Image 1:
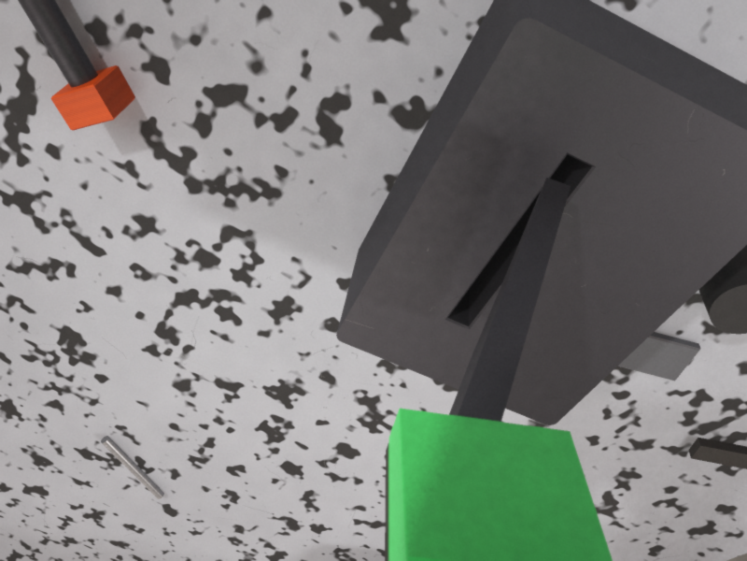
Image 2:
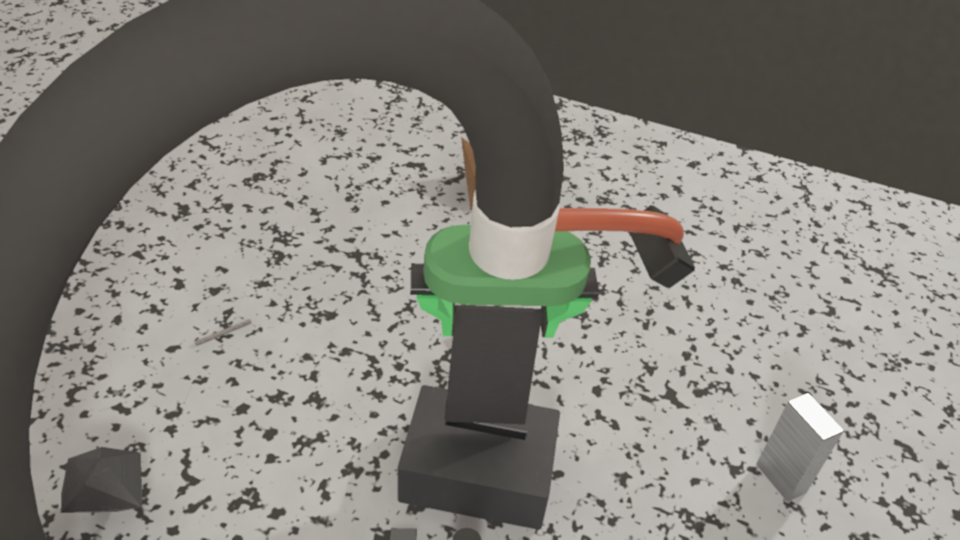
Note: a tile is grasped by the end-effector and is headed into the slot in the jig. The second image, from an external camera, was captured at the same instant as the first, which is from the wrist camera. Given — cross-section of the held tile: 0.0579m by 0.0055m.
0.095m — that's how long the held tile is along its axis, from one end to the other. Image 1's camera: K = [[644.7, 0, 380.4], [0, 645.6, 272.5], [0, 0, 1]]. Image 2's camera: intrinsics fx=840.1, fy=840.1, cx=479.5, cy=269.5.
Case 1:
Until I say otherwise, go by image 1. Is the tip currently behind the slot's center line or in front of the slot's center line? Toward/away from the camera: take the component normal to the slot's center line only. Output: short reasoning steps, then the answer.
Image 1: tip at (515, 281), slot at (512, 251)
Image 2: tip at (484, 420), slot at (485, 428)
Let g be the gap along the axis, d the offset away from image 1's camera, and s the offset to the right in image 1
s ≈ 0.3 mm
In image 1 it looks 7.5 mm out along the axis: 0.6 g + 0.8 d = 7.5
In image 2 it looks 5.3 mm out along the axis: 0.6 g - 0.39 d - 0.7 s = 5.3
Solving: g = 10.3 mm, d = 1.7 mm
Answer: behind
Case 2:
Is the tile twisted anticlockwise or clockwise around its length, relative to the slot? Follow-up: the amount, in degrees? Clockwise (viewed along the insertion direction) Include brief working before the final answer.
Across its tip, its midline runs from (504, 277) to (525, 285)
Matched to the slot, that would run from (505, 275) to (524, 287)
So it's rolled about 13° anticlockwise
Answer: 13 degrees anticlockwise
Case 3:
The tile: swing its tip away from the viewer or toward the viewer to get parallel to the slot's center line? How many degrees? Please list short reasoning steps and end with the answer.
Tip at (515, 281)
30 mm back along its center line: (488, 356)
If it were straight, that would be at (520, 371)
The difference has a component of 12.4 px toward the viewer
At about 3.3 px/mm, that's 12.4 / 3.3 = 3.8 mm
Its rear end leans asin(3.8 / 30) = 7° that way, so its tip points away from the viewer
Answer: 7 degrees toward
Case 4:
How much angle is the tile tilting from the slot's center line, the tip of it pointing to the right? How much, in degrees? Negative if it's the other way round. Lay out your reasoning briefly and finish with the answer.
Tip at (515, 281)
30 mm back along its center line: (488, 356)
If it were straight, that would be at (520, 371)
The difference has a component of 30.5 px to the left
At about 4.81 px/mm, that's 30.5 / 4.81 = 6.3 mm
Its rear end leans asin(6.3 / 30) = 12° that way, so its tip points to the right
Answer: 12
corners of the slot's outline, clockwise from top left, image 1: (567, 155), (592, 167), (468, 327), (447, 319)
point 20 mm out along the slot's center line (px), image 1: (515, 302)
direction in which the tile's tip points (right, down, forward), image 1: [0.35, -0.52, 0.78]
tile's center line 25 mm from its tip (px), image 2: (488, 392)
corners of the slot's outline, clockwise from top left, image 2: (446, 417), (526, 432), (525, 439), (445, 424)
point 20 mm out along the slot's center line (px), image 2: (487, 411)
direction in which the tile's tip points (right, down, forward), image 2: [-0.10, 0.87, 0.48]
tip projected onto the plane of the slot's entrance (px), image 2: (483, 429)
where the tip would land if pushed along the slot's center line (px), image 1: (513, 256)
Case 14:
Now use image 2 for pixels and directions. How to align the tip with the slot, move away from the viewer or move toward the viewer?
away
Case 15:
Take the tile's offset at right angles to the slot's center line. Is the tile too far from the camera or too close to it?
Too close to the camera, by 1.1 mm.
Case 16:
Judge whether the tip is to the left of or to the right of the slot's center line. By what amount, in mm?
1.3 mm left
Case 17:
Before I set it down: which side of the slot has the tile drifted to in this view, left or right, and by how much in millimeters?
Left, 1.3 millimeters
